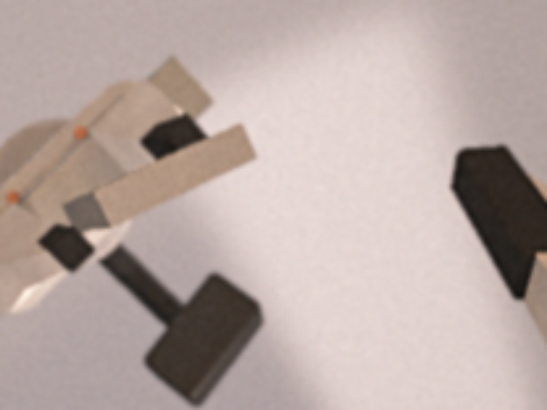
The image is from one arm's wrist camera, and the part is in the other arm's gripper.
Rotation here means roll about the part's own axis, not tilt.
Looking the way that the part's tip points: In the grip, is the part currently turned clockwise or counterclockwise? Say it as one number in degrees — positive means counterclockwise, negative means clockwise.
19.8
